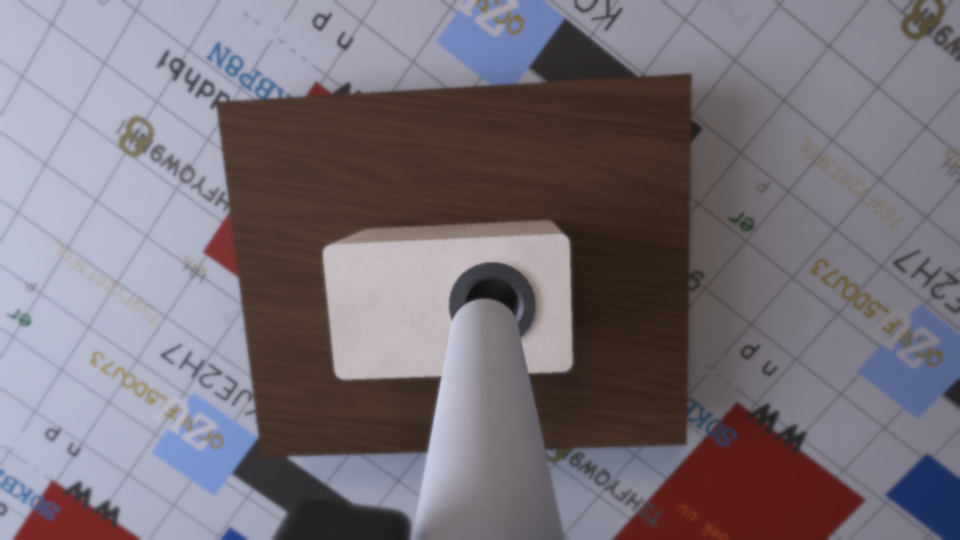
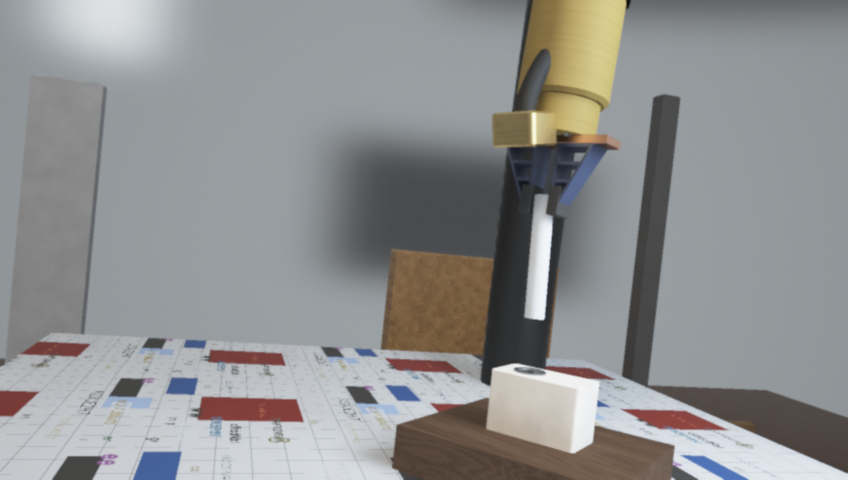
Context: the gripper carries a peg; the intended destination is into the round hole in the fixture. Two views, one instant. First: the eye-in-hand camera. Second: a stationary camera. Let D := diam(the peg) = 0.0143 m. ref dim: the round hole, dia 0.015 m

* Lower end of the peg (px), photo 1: (484, 331)
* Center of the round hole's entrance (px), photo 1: (492, 305)
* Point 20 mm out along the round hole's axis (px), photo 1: (490, 324)
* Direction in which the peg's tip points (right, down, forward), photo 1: [0.00, -0.20, 0.98]
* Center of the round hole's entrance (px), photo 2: (529, 370)
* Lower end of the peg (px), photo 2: (534, 318)
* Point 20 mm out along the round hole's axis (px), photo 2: (532, 343)
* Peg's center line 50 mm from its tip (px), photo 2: (540, 249)
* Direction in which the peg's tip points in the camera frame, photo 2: [-0.09, 1.00, -0.01]
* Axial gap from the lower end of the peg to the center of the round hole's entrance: 39.0 mm
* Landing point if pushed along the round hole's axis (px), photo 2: (528, 371)
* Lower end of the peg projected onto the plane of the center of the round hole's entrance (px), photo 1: (489, 292)
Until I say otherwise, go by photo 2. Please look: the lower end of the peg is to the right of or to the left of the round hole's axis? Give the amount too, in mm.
Left, 0.9 mm
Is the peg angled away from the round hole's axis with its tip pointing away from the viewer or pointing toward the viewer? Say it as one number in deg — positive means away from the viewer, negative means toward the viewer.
-2
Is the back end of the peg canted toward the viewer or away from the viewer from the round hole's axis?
Away
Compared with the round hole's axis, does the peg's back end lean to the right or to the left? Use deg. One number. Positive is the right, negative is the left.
-1
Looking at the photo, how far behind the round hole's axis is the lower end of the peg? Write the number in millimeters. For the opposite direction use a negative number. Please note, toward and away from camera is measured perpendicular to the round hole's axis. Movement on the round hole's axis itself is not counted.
-3.6
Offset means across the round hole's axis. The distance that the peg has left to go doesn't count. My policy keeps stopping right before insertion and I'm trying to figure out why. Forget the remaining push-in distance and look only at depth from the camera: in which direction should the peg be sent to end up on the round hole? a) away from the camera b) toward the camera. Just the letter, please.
a
